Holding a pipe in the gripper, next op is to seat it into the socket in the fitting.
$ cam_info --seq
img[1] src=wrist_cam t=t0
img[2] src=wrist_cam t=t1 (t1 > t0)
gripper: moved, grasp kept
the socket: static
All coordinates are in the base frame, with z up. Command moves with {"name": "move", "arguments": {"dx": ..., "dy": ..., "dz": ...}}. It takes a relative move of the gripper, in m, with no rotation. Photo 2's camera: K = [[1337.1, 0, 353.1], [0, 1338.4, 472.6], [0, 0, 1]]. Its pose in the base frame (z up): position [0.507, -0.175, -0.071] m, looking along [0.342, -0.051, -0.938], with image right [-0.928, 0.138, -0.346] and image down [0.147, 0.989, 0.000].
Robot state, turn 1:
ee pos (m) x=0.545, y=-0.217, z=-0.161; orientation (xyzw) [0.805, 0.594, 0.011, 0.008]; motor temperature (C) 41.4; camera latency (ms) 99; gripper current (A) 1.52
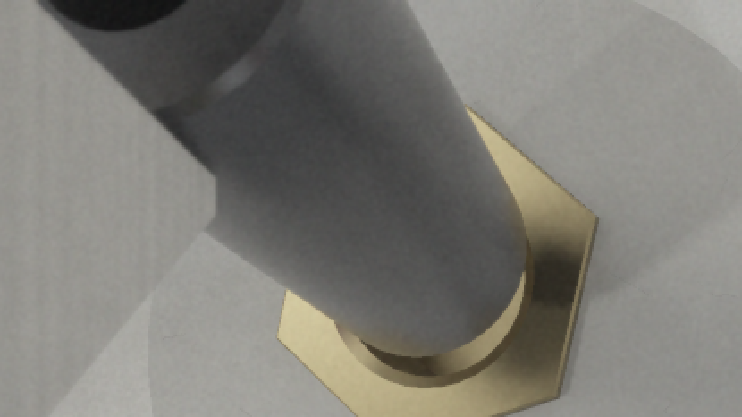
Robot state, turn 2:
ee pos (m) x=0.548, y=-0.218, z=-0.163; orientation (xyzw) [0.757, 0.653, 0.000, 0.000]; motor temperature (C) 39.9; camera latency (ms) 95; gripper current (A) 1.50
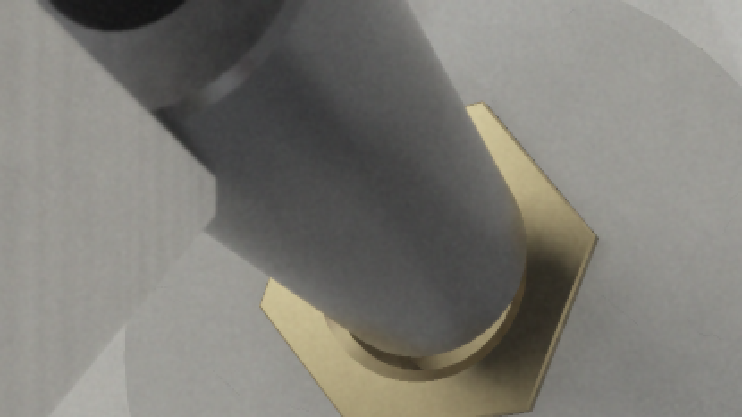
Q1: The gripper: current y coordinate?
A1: -0.218 m
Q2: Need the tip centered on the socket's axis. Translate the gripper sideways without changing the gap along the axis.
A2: {"name": "move", "arguments": {"dx": 0.006, "dy": -0.001, "dz": 0.000}}
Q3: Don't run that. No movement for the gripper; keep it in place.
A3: {"name": "move", "arguments": {"dx": 0.000, "dy": 0.000, "dz": 0.000}}
